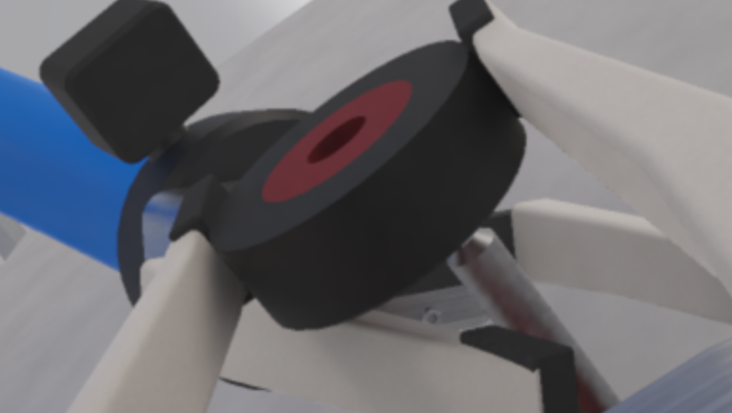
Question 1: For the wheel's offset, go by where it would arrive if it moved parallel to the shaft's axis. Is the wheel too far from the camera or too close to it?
Too close to the camera, by 6.9 mm.
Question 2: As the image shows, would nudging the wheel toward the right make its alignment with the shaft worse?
No
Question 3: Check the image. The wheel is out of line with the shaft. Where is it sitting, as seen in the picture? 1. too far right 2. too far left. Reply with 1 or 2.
2
